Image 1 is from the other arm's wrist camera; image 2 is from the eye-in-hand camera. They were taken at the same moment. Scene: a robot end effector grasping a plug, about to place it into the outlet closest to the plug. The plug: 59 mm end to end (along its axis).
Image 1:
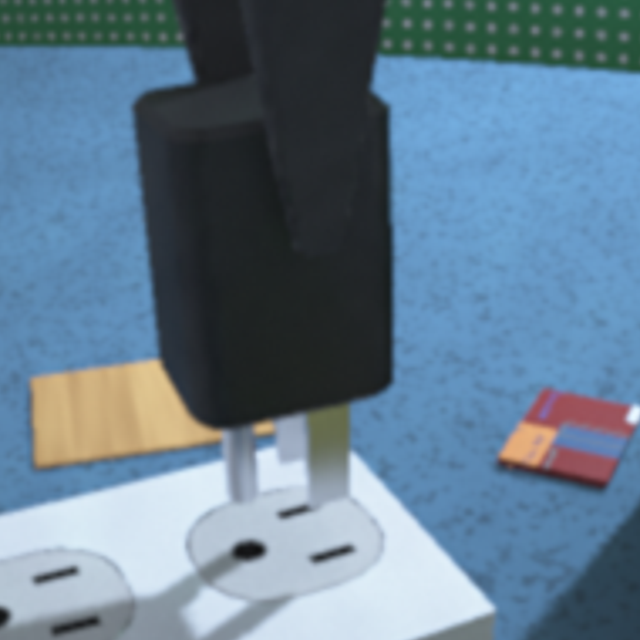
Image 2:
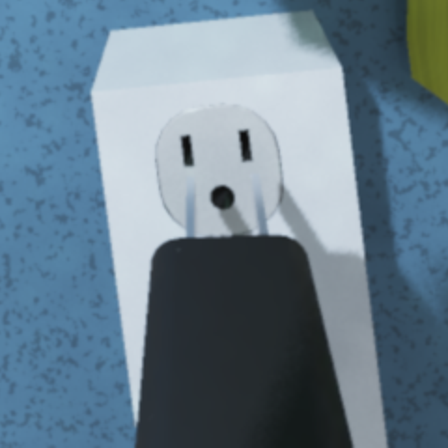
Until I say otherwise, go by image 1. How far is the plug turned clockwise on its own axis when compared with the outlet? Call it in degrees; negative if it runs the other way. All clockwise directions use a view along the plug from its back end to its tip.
3
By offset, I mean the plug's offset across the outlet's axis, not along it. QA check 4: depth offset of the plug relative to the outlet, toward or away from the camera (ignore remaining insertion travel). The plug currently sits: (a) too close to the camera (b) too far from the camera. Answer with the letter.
a
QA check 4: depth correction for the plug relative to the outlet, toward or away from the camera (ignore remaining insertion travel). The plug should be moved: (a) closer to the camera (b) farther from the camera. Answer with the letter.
b
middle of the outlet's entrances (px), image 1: (284, 540)
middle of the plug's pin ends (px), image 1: (280, 488)
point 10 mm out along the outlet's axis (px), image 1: (282, 486)
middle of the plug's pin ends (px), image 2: (225, 214)
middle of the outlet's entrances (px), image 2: (219, 171)
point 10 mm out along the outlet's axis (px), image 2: (221, 210)
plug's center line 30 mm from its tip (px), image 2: (239, 404)
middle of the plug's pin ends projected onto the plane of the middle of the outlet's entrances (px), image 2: (222, 173)
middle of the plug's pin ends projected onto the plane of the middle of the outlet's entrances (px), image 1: (283, 543)
